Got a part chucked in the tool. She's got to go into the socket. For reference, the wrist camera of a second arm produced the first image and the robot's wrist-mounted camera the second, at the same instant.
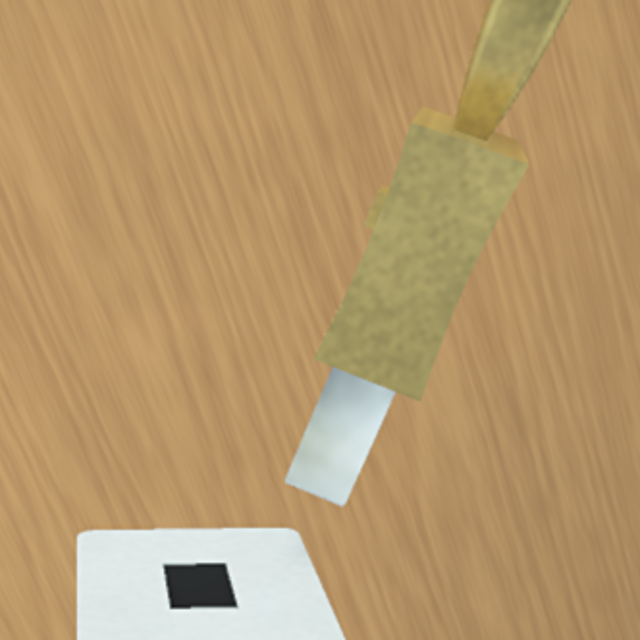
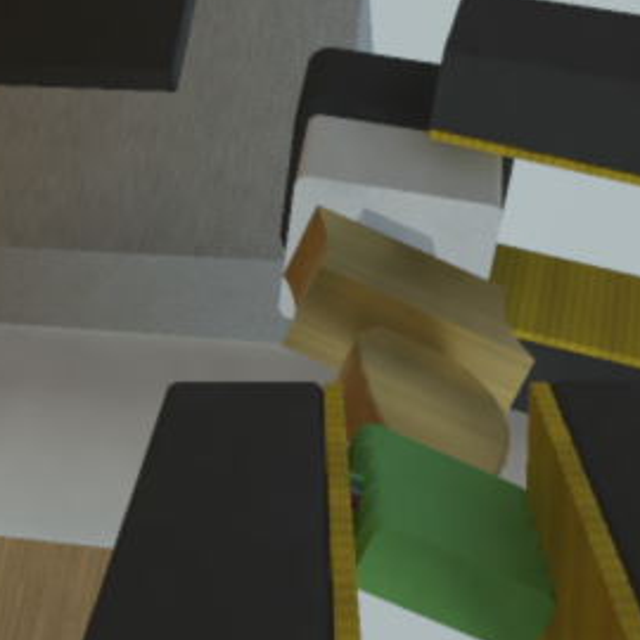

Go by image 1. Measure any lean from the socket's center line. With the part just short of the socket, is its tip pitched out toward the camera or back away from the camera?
Back away from the camera
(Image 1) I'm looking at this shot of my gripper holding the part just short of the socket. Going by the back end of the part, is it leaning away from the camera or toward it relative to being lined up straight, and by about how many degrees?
Toward the camera, 2°
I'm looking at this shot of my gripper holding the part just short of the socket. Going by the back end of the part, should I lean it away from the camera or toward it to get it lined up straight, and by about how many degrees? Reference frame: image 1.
Away from the camera, 2°
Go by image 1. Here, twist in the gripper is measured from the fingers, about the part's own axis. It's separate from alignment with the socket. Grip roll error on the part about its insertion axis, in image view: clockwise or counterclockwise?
clockwise
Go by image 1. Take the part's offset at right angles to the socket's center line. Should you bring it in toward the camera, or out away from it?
In toward the camera
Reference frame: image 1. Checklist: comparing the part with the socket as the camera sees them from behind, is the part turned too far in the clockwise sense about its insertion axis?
Yes
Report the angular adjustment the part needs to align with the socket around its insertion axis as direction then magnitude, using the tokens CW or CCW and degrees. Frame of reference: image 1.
CCW 18
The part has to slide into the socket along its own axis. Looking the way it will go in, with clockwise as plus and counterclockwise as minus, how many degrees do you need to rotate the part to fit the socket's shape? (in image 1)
-18°
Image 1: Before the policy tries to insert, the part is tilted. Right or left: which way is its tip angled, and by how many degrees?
Left, 19 degrees
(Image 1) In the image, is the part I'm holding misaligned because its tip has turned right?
No
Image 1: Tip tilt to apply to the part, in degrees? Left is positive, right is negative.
-19°
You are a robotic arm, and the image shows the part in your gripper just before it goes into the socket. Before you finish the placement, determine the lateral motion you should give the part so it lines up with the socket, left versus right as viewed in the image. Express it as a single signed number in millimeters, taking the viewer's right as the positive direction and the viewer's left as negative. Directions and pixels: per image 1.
-8 mm
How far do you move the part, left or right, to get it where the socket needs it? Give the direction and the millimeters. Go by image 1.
8 mm left
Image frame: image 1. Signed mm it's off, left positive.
-8 mm
